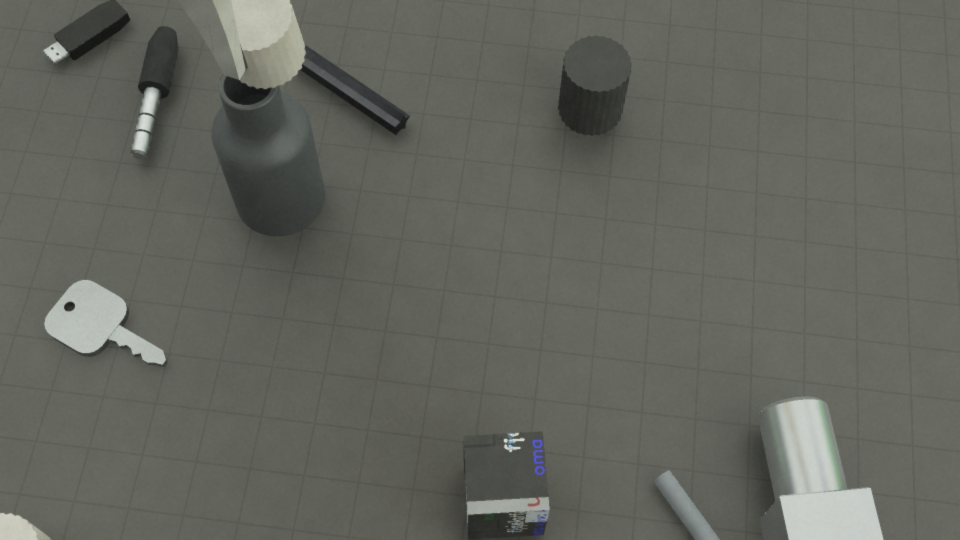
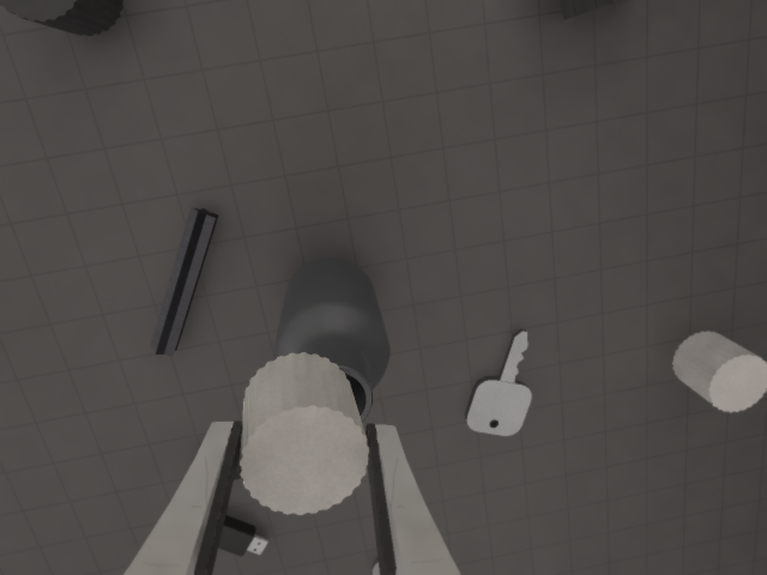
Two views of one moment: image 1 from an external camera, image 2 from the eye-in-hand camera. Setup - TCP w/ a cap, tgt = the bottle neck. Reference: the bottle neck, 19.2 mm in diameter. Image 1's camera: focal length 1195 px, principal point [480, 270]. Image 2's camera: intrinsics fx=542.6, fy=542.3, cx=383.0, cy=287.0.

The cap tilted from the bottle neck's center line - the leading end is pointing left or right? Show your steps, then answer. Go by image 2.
Leading end at [298, 401]
20 mm back along its center line: [305, 453]
If it were straight, that would be at [294, 453]
The difference has a component of 10.5 px right
At about 5.18 px/mm, that's 10.5 / 5.18 = 2.0 mm
Its rear end leans asin(2.0 / 20) = 6° that way, so its leading end points left
So: Left
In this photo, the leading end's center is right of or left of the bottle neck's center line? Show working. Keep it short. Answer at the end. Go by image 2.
Leading end at [298, 401], bottle neck at [334, 401]
Gap along the axis ≈ 7.1 mm
Pushed straight on, it lands at [300, 386]
Its miss has a component of 34.6 px left
Scale that way ≈ 4.12 px/mm
Offset = 34.6 / 4.12 = 8.4 mm
So: Left
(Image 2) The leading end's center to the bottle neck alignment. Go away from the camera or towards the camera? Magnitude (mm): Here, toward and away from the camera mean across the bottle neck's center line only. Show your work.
Image 2: leading end at [298, 401], bottle neck at [334, 401]
Image 1: leading end at [267, 54], bottle neck at [248, 84]
Let g be the gap along the axis, d the offset away from image 2's camera, and s the offset to the right in image 2
s ≈ -8.4 mm
In image 2 it looks -0.5 mm out along the axis: 0.5 g + 0.86 d + 0.05 s = -0.5
In image 1 it looks 8.4 mm across the axis (right is positive): -0.79 d - 0.61 s = 8.4
Solving: g = 7.0 mm, d = -4.1 mm
So: Away, 4.1 mm
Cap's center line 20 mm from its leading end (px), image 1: [253, 20]
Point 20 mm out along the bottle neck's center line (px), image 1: [237, 46]
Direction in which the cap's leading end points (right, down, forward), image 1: [0.04, 0.35, 0.93]
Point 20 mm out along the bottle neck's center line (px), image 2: [336, 449]
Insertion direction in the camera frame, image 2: [-0.11, -0.31, 0.94]
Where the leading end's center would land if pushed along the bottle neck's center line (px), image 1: [270, 67]
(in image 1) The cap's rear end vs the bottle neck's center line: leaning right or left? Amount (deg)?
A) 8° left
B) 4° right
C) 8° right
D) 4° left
D
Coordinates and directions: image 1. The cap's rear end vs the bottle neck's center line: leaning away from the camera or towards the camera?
Towards
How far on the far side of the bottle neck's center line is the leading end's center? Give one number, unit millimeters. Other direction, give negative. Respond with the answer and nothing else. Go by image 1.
4.3
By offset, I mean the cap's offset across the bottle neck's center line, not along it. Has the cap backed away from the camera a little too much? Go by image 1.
Yes
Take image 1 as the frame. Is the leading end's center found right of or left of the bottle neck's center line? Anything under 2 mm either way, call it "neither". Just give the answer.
Right
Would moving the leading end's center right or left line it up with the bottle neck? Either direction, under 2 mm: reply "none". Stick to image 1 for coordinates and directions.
Left
